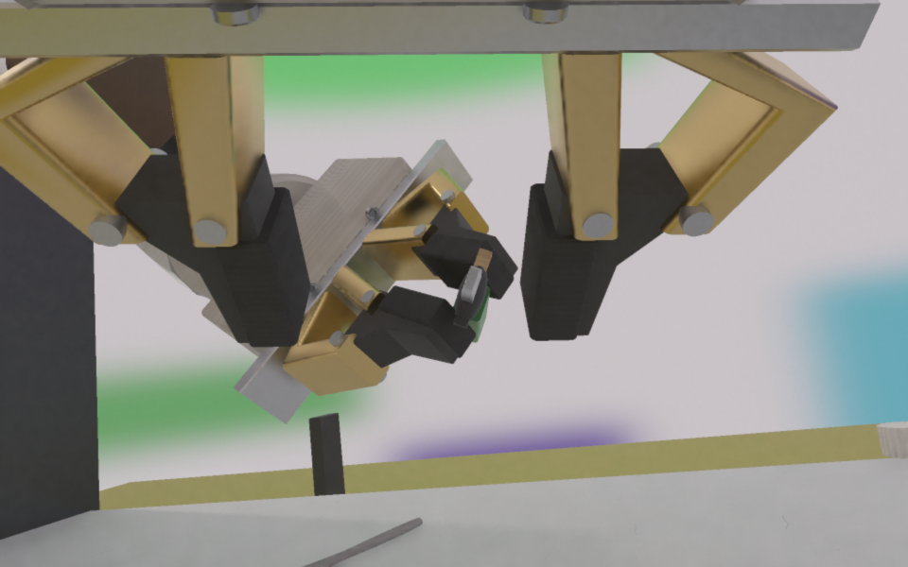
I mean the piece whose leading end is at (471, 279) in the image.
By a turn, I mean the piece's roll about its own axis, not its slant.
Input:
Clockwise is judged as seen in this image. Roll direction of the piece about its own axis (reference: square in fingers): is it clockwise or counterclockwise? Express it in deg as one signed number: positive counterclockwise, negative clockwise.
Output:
+14

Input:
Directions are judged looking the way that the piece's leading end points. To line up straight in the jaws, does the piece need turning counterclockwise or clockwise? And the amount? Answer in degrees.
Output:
Counterclockwise, 14°

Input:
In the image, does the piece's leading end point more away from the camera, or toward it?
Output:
Toward
